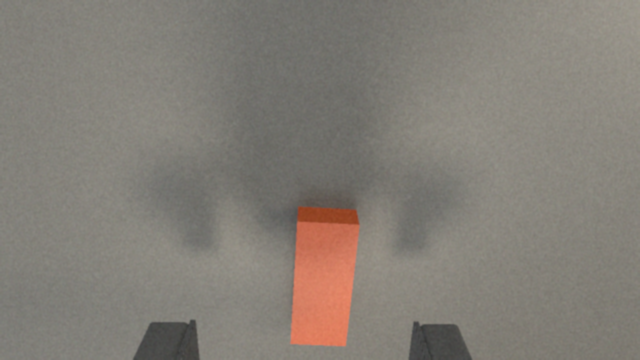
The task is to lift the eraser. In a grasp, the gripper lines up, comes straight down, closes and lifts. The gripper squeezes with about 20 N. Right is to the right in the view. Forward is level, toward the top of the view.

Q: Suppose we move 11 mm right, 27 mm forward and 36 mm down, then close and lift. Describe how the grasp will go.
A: It's held firmly, and lifts cleanly.

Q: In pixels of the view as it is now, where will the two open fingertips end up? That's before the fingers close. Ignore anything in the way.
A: [240, 216] and [424, 218]

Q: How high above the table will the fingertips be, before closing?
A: 8 mm

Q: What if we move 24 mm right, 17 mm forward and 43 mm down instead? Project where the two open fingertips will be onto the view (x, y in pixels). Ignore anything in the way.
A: [277, 229] and [451, 232]

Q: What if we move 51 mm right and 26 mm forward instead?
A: [355, 270] and [579, 273]
